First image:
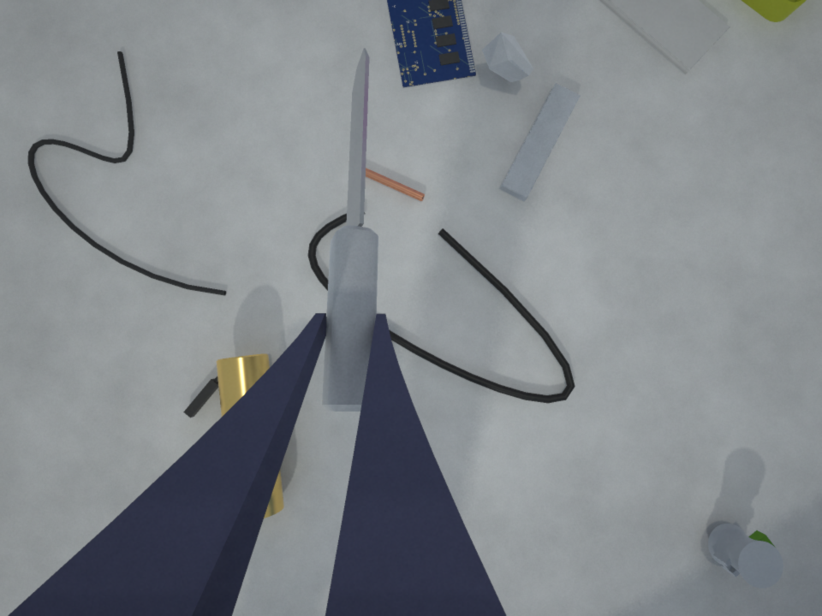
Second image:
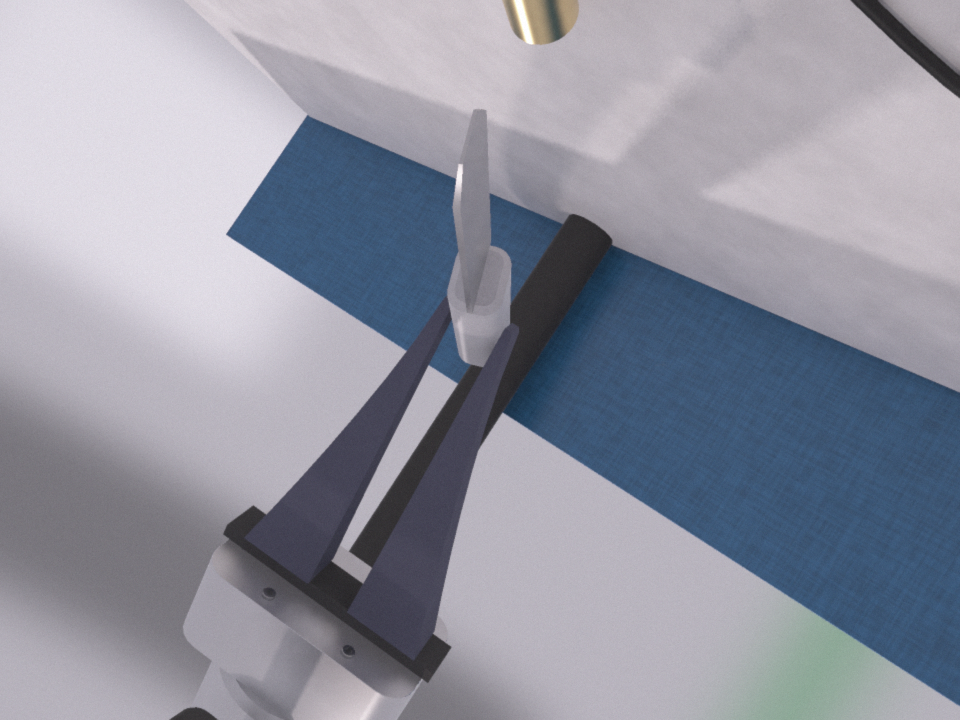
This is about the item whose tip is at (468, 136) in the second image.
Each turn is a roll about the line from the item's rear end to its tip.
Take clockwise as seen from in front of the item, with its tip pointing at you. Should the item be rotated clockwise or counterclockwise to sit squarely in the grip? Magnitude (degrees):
20° clockwise

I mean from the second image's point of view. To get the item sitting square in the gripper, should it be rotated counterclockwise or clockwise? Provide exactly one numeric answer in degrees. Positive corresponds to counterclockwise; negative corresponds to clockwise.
-20

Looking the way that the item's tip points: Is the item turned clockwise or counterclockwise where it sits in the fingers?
clockwise
